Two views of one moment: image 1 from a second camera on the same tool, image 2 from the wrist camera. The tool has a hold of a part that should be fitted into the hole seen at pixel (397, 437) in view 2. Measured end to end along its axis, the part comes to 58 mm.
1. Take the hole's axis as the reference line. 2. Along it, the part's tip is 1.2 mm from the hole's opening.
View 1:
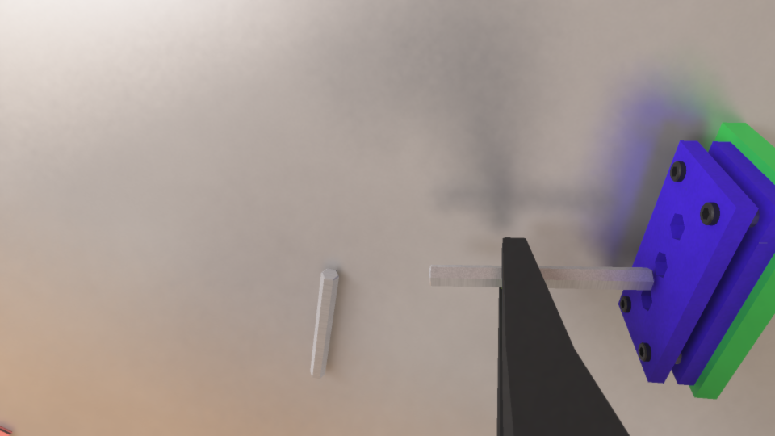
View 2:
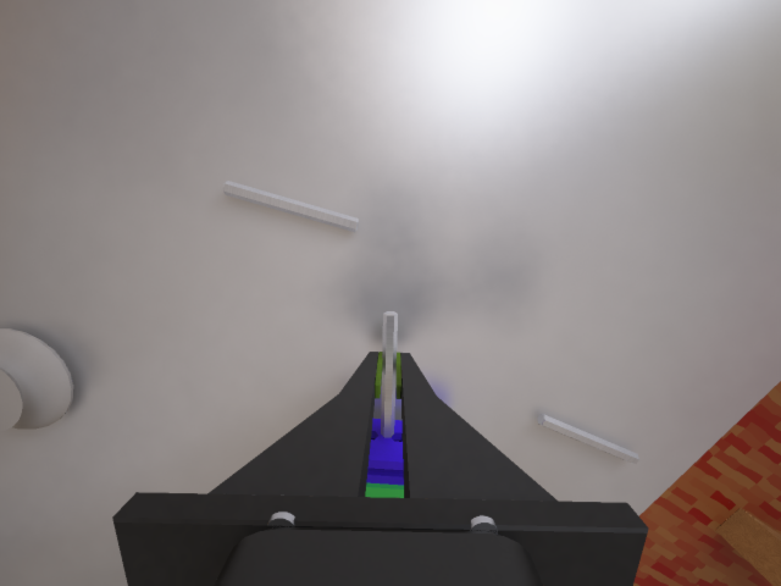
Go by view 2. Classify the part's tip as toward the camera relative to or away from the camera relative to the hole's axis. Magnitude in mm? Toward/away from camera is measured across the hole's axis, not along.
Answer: toward, 0.4 mm

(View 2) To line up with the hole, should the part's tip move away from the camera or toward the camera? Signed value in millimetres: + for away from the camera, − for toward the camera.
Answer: 0.4

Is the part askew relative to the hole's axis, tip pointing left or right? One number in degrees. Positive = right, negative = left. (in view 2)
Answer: 3

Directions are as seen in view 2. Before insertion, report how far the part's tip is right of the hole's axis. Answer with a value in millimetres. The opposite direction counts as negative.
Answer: -5.0
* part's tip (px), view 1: (650, 278)
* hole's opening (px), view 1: (660, 264)
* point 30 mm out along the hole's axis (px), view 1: (541, 258)
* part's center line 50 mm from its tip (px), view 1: (459, 275)
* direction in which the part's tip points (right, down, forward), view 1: [0.99, 0.00, -0.14]
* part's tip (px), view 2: (387, 434)
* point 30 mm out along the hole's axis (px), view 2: (403, 378)
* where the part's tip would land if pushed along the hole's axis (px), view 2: (387, 436)
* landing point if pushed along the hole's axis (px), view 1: (655, 279)
